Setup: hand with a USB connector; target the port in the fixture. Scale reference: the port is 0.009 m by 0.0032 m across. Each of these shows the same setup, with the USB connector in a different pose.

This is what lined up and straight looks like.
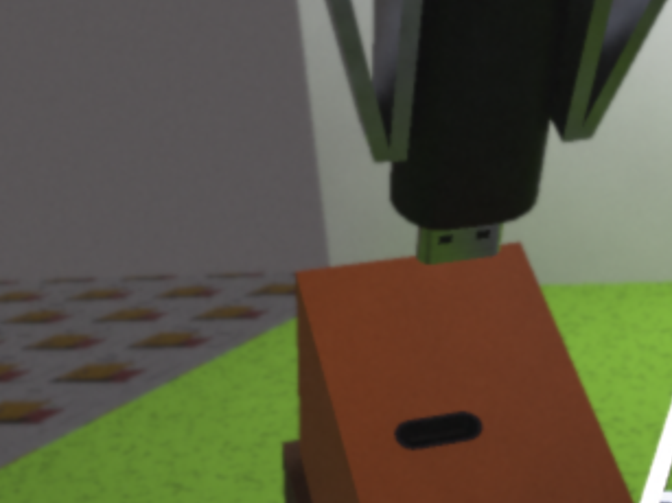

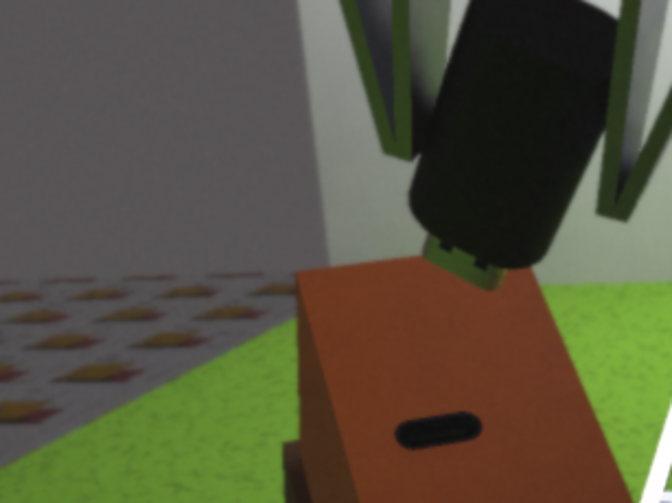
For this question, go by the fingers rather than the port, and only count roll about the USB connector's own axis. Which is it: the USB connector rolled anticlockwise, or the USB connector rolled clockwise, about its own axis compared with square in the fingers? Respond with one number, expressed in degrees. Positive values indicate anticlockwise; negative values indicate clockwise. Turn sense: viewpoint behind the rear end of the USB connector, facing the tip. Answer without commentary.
-1
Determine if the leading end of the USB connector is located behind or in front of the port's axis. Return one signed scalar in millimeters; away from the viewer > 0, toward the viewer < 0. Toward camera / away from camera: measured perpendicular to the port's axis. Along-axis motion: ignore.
-1.3
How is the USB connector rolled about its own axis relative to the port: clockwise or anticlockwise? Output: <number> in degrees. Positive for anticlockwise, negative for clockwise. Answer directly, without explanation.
-39
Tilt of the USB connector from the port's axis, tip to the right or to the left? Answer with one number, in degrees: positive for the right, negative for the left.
-9
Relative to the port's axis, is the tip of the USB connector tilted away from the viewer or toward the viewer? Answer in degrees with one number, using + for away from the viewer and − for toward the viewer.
7
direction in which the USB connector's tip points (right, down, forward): [-0.25, 0.52, 0.81]

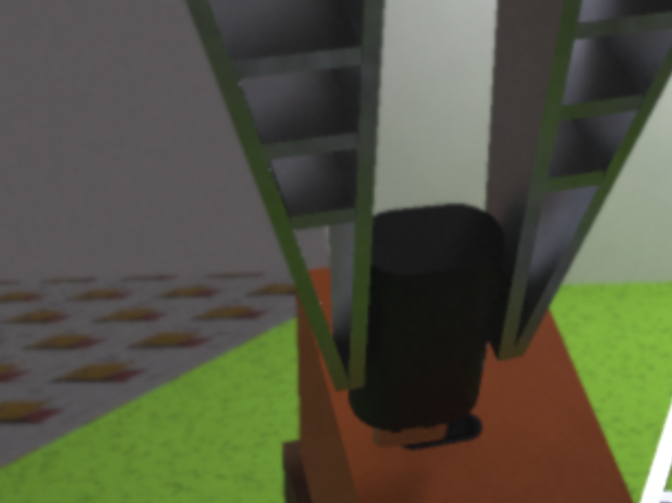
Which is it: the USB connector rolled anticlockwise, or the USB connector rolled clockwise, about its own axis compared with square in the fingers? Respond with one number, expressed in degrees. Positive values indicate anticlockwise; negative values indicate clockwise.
-4
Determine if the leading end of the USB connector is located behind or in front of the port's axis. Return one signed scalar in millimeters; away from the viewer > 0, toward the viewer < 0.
-2.2
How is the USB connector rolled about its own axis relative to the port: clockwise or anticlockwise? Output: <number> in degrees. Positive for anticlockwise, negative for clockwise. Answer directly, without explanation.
-1
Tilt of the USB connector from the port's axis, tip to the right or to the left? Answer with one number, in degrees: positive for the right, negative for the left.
-1
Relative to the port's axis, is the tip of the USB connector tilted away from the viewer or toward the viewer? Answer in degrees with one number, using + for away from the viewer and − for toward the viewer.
3
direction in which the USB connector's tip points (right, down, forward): [-0.12, 0.60, 0.79]
